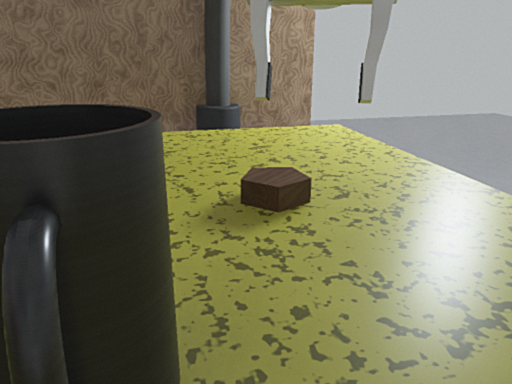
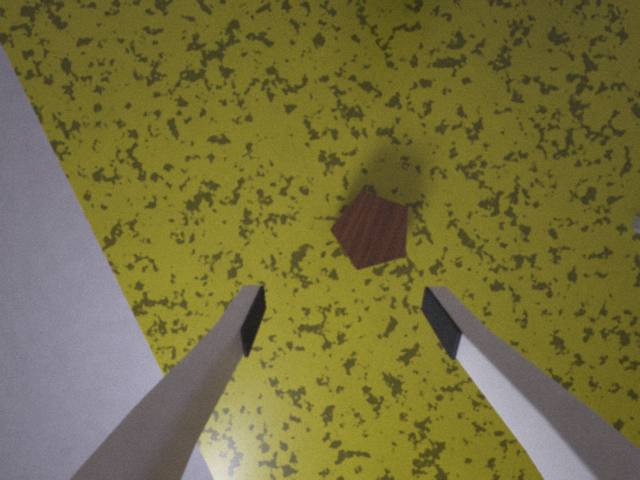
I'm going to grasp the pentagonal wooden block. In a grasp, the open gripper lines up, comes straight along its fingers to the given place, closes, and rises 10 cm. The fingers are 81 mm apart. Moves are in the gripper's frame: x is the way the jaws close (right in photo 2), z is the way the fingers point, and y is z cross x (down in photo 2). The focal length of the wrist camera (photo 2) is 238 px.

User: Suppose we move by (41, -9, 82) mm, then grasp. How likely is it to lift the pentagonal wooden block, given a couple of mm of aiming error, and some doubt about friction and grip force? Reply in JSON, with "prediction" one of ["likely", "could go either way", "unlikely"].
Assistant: {"prediction": "unlikely"}

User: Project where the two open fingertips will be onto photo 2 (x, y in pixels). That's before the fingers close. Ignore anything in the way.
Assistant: (336, 230) and (435, 231)

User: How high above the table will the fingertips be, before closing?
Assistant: 11 mm

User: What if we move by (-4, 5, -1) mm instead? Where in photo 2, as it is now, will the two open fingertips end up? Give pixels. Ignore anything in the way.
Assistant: (258, 305) and (414, 307)

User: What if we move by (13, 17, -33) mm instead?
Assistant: (282, 377) and (479, 380)
